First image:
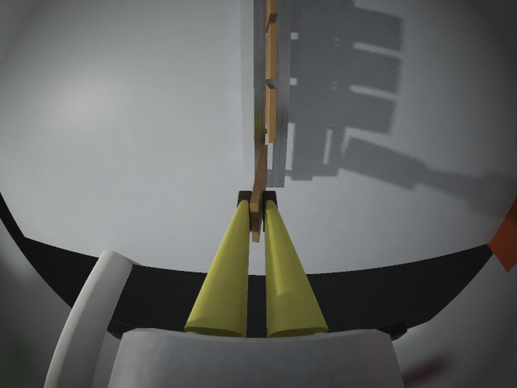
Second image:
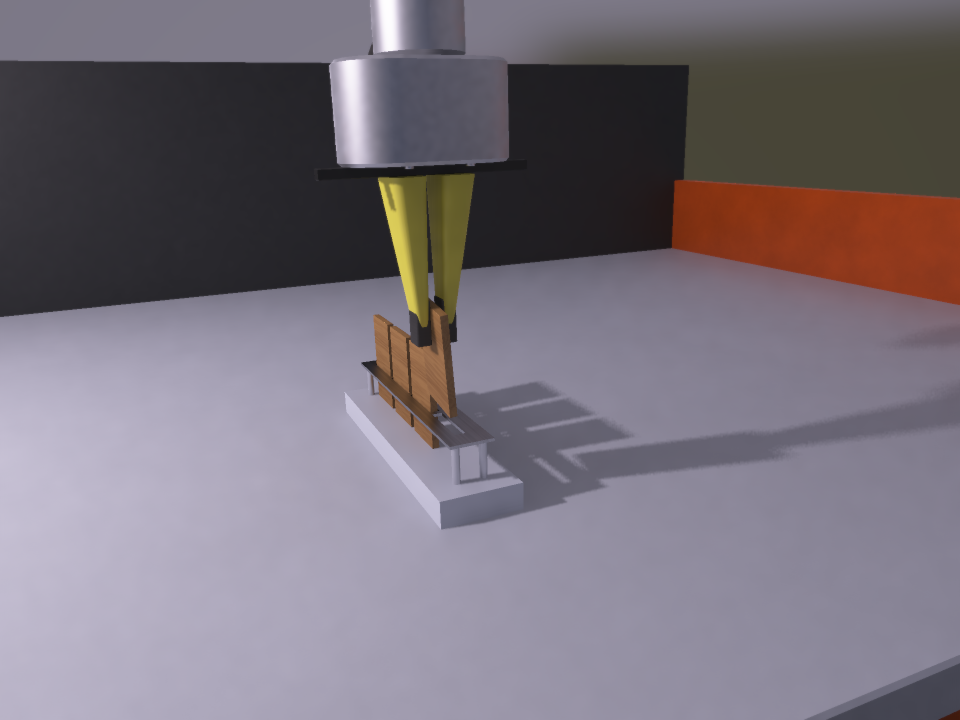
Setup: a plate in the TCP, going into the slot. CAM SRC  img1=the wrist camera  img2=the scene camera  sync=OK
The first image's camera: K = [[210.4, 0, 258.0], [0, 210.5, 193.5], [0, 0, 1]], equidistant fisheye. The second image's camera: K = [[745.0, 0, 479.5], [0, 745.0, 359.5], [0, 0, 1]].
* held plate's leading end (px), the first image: [264, 163]
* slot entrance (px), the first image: [268, 154]
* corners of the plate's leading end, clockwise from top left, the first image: [261, 144], [267, 144], [267, 181], [261, 180]
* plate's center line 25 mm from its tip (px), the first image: [261, 182]
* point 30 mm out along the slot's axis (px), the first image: [270, 169]
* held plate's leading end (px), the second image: [442, 403]
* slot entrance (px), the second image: [448, 423]
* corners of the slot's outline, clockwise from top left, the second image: [432, 414], [442, 412], [465, 432], [454, 435]
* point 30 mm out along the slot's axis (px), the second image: [446, 377]
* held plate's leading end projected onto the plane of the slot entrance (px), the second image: [443, 425]
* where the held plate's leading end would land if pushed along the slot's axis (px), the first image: [264, 156]

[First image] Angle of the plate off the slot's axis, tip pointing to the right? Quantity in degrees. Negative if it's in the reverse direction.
+7

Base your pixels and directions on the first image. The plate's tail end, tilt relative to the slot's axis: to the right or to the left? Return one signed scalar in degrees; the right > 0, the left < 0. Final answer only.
-7

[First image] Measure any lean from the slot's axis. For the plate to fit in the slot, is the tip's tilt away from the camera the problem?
No

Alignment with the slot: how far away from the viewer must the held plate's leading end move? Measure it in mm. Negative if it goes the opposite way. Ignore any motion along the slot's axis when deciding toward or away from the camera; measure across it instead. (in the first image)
-1.9
